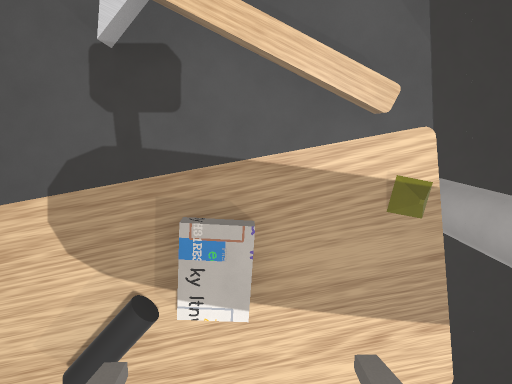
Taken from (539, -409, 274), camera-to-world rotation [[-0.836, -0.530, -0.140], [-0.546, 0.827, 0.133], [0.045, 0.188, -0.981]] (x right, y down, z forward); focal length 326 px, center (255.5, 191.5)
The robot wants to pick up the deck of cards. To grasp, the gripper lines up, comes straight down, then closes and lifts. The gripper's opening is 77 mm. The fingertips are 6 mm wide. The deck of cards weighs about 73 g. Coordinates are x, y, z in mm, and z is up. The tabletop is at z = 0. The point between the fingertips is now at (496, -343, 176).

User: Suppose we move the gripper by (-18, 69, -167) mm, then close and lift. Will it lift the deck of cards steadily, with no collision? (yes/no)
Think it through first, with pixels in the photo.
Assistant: Open fingertips: (172, 299) and (260, 297)
Their height above the table: 9 mm
Way in: clear.
The fingers overlap it by 8 mm from their tips.
Width at the pads: 61 mm
Once gripped, the pads press on it head-on.
Weight: about 73 g
Center of mass: (215, 269), 27 mm horizontally from the middle of where it's gripped
The pads can hold that.
Answer: yes

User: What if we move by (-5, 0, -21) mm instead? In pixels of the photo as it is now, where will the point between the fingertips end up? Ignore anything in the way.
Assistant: (252, 333)

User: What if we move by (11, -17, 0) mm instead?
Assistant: (241, 309)

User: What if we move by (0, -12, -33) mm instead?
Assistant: (257, 289)

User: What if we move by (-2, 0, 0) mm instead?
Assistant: (247, 367)
